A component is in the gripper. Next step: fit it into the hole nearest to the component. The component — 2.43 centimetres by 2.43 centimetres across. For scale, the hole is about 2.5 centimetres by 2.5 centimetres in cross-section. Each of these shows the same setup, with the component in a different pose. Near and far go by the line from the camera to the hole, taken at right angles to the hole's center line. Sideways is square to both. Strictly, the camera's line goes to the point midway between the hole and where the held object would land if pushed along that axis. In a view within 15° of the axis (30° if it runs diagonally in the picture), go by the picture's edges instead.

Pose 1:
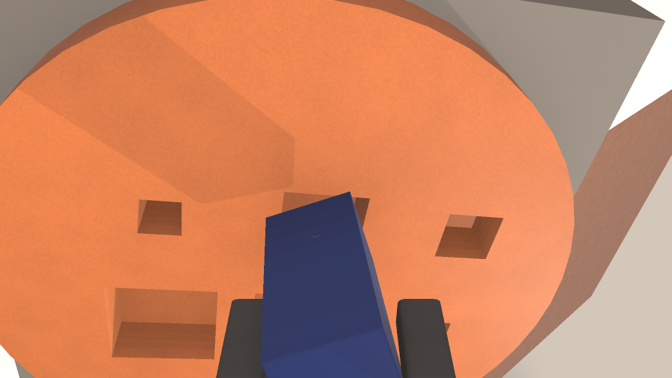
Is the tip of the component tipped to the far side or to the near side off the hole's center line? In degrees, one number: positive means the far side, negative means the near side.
+8

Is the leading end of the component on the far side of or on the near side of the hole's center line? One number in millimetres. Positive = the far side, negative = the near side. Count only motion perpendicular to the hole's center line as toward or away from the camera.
-3.2

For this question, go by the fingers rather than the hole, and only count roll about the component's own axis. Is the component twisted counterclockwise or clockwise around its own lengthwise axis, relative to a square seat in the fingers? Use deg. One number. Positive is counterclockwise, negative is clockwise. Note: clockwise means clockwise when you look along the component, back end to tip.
+17

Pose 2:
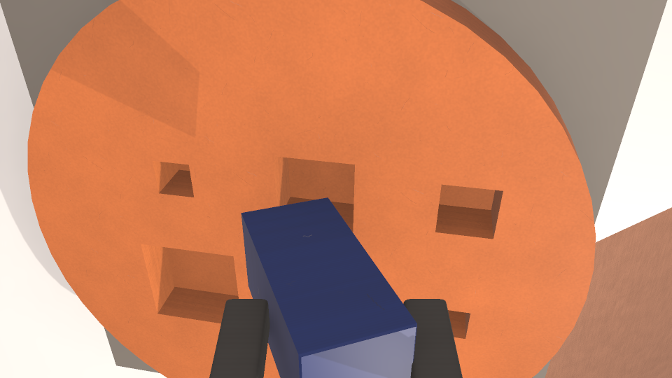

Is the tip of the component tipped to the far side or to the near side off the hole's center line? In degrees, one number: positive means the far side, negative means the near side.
+16

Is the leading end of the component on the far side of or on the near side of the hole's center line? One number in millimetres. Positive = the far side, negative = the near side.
+3.0

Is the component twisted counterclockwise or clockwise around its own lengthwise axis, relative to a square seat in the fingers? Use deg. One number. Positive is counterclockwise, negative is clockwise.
0

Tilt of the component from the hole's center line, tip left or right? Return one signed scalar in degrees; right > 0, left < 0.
-27

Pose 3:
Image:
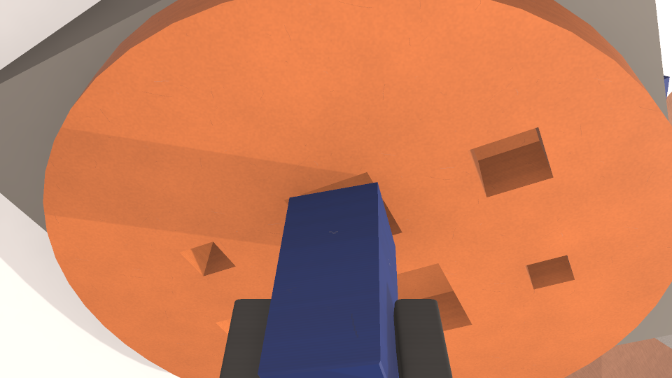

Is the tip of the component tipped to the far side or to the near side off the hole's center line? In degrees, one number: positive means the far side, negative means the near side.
+3

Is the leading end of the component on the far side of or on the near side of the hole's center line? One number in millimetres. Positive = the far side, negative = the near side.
0.0

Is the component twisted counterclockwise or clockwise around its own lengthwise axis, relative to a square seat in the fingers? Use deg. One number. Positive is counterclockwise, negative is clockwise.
+15

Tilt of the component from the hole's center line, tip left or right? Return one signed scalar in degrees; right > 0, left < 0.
0

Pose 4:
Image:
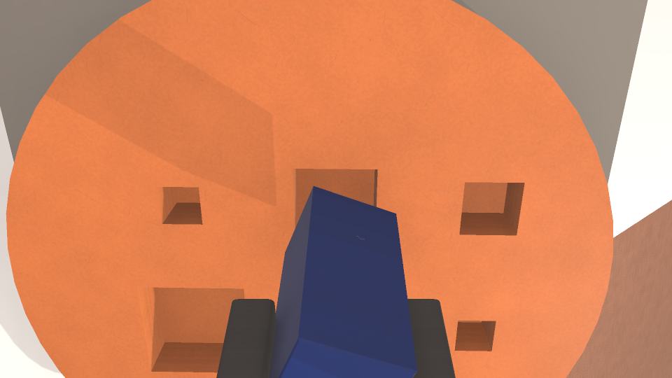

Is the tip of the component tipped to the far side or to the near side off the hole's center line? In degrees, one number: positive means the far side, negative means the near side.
-8

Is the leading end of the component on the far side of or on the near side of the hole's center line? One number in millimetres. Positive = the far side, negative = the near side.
+2.1

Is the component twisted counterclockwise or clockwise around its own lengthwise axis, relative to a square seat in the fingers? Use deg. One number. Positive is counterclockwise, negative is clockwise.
-21

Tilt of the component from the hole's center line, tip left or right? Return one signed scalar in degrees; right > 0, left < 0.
-1

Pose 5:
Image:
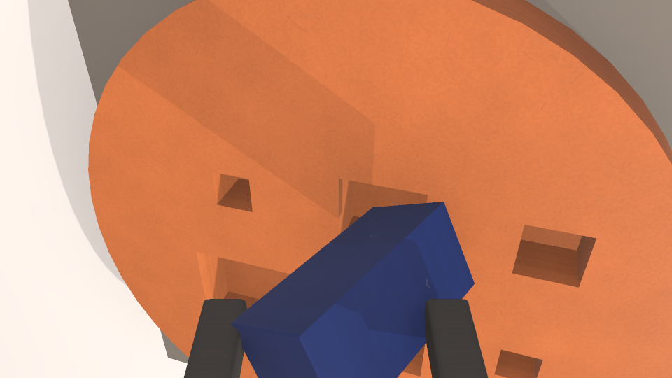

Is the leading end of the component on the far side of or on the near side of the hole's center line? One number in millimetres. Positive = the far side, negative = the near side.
-3.2

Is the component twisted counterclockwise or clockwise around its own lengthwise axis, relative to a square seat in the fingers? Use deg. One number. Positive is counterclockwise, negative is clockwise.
+29

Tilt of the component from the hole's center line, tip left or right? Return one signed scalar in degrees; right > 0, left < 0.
+20

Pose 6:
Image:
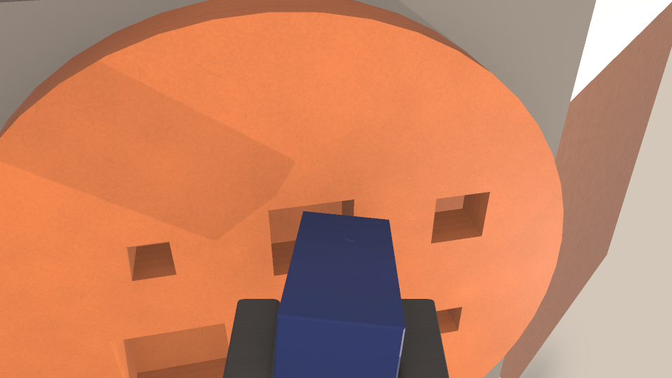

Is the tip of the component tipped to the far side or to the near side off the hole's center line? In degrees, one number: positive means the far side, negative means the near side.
+18

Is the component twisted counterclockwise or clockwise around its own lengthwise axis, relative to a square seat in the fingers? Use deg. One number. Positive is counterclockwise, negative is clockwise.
-5

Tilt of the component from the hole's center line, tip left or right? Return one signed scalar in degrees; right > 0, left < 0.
+10

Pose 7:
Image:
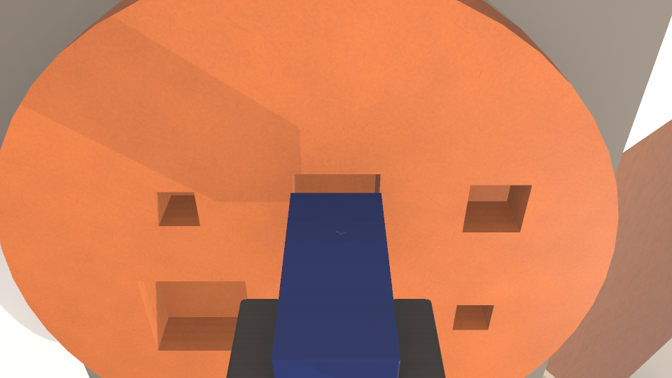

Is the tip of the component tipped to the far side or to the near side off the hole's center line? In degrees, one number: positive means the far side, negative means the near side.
0

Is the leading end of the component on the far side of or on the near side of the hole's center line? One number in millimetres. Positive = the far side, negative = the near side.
0.0

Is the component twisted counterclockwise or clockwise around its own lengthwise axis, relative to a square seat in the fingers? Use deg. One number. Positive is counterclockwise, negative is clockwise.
0

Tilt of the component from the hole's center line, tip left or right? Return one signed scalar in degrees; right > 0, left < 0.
0

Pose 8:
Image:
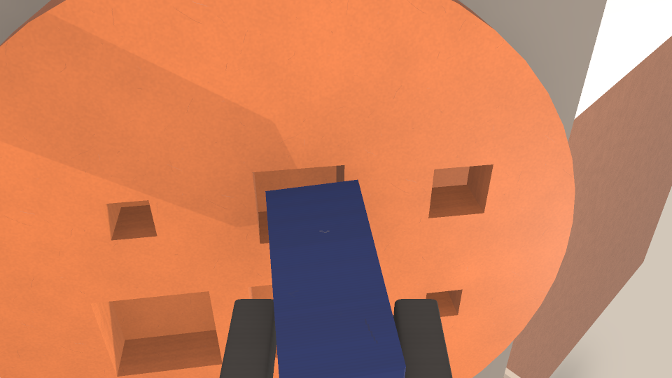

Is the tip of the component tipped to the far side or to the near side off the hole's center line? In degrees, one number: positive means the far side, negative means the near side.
-9

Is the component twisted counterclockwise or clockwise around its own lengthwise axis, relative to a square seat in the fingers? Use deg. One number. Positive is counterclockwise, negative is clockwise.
+2
